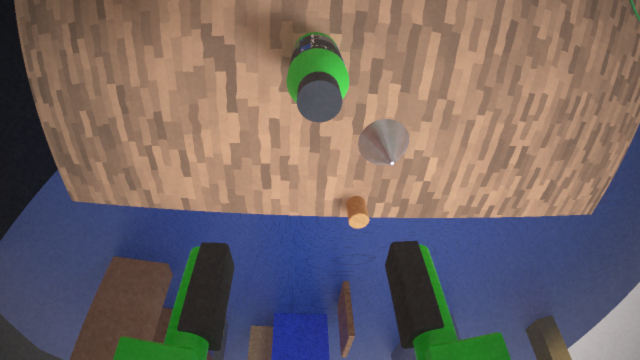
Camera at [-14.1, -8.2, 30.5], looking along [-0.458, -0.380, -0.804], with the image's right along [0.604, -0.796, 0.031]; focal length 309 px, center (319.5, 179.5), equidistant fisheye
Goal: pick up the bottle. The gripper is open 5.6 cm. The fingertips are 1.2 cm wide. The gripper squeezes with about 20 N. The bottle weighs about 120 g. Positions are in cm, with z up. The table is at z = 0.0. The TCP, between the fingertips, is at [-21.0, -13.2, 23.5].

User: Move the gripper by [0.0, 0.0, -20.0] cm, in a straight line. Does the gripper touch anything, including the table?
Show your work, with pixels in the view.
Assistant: Path of the gripper's tip: [309, 256] to [308, 78]
Height above the table: 23.5 cm to 3.5 cm
After 18.6 cm, the body of the gripper hits the bottle at [327, 121].
Answer: Yes.

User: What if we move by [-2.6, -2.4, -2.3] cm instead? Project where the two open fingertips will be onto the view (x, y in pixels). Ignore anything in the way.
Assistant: [260, 264] and [374, 263]

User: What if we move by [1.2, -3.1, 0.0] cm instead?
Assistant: [319, 271] and [457, 263]
